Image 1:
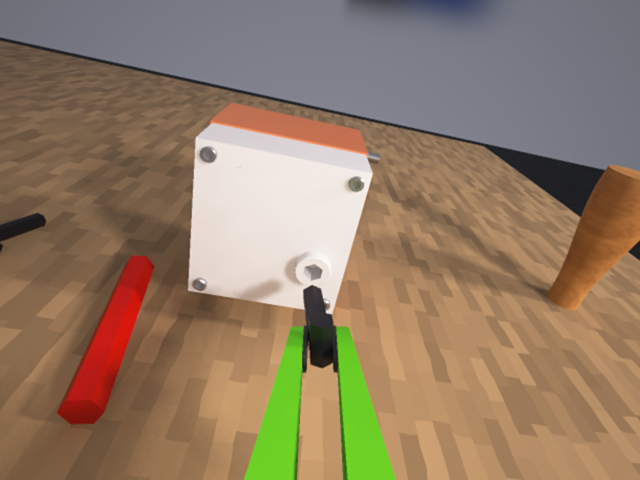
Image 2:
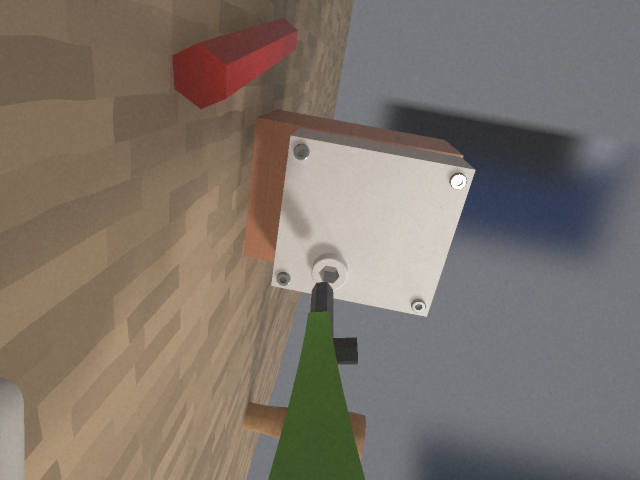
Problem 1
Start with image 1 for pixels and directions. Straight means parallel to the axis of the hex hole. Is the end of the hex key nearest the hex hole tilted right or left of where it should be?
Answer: left
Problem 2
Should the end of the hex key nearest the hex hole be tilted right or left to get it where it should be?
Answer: right
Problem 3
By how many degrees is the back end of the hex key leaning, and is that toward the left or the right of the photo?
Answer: 6°, toward the right.
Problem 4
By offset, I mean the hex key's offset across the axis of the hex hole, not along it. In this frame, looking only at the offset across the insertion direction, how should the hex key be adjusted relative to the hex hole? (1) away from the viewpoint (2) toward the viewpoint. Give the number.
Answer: 2
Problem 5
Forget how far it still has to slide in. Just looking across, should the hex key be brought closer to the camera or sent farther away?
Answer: closer
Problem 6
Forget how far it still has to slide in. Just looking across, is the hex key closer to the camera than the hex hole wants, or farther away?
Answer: farther away
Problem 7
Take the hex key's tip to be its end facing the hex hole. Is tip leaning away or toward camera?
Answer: away
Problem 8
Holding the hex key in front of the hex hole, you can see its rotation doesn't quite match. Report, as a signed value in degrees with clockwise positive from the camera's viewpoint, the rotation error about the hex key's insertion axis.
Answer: -12 degrees
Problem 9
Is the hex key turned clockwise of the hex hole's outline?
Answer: No.
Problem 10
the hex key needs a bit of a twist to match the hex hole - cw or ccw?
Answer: cw
